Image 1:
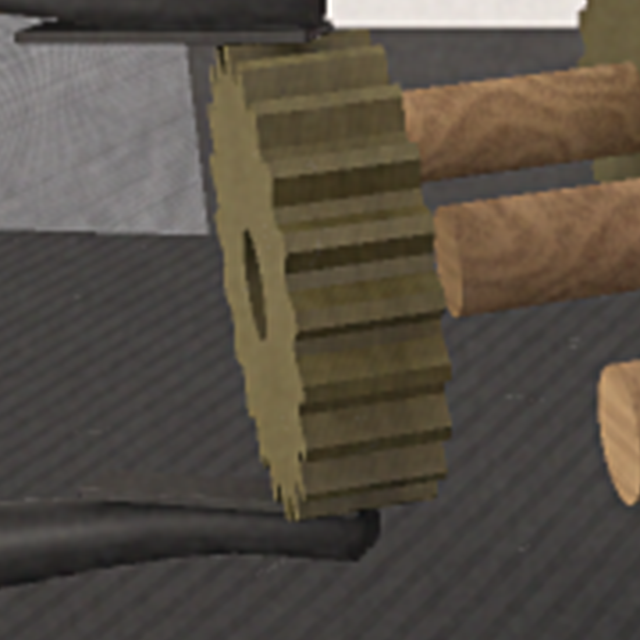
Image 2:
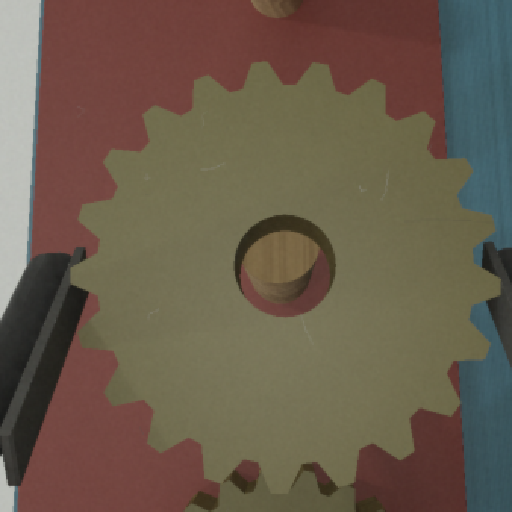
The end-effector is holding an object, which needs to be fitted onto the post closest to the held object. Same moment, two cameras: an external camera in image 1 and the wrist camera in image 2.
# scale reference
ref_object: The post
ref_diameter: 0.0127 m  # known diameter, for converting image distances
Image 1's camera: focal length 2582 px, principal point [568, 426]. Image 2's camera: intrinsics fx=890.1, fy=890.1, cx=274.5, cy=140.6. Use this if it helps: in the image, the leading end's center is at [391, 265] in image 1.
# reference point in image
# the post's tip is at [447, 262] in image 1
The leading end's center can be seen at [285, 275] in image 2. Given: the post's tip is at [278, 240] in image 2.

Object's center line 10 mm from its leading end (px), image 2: [285, 269]
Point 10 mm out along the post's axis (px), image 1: [361, 275]
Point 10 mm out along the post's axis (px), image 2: [277, 232]
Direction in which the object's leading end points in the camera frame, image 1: [0.96, -0.16, 0.24]
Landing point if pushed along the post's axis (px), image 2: [285, 278]
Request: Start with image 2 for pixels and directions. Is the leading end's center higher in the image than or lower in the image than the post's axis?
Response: Lower
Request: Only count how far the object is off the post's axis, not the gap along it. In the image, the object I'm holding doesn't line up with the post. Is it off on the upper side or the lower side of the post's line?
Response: lower
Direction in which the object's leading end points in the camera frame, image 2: [0.01, 0.23, 0.97]
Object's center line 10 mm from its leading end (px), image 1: [306, 278]
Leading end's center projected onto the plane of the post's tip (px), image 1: [436, 259]
